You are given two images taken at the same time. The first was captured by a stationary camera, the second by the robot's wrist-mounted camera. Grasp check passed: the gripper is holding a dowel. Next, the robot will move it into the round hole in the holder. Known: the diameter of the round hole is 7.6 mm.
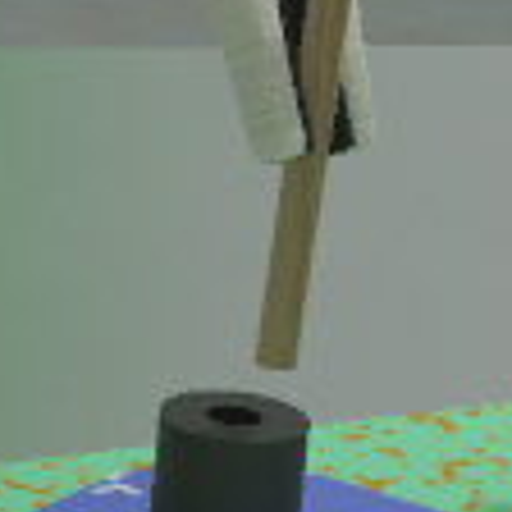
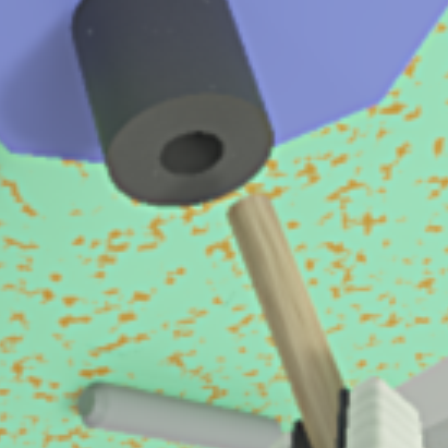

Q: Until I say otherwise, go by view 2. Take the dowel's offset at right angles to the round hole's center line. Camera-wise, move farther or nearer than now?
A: Nearer

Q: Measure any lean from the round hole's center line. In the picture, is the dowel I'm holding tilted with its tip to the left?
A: Yes

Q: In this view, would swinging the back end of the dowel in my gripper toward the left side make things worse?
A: No

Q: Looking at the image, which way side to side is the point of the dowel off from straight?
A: Left

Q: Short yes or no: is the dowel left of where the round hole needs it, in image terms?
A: No
